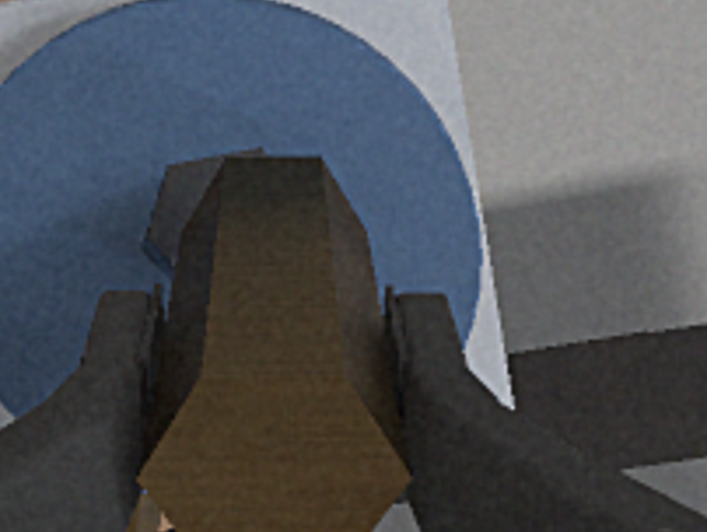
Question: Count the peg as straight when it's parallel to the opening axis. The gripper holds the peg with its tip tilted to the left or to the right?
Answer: The tip is tilted to the left.
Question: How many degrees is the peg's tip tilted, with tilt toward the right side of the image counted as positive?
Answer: -3°
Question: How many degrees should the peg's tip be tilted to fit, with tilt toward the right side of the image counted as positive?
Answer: 3°
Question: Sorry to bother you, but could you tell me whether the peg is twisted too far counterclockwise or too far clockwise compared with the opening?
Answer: Clockwise
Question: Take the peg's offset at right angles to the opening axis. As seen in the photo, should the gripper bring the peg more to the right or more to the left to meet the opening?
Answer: It should bring it more to the left.
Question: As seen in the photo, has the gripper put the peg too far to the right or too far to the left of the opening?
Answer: It has put it too far to the right.
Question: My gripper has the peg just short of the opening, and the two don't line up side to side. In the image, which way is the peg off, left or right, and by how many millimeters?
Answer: Right, 5.9 mm
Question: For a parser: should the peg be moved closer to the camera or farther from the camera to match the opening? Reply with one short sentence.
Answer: It should be moved farther from the camera.
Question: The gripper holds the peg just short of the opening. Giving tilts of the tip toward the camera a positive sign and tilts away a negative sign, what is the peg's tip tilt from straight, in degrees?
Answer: +3°
